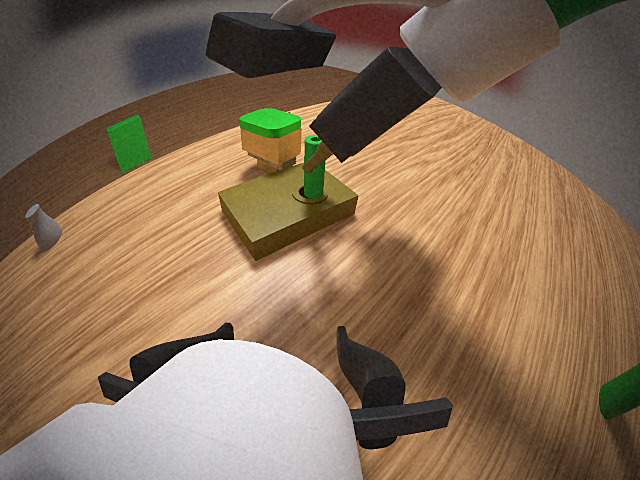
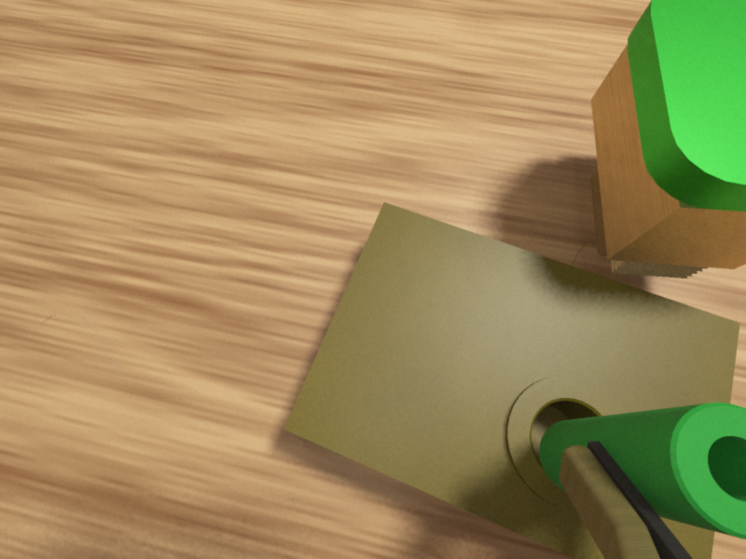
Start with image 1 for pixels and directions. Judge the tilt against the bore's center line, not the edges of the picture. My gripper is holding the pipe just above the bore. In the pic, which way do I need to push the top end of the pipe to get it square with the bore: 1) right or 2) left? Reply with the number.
1
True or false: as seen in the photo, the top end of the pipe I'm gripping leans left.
True
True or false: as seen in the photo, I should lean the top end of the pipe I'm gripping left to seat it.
False
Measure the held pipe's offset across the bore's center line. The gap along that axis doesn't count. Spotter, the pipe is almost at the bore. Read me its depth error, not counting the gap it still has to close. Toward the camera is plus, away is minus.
+2.0 mm
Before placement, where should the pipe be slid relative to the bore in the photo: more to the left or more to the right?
It should be slid more to the left.
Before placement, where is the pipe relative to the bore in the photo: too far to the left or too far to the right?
It's too far to the right.
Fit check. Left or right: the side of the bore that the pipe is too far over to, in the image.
Right
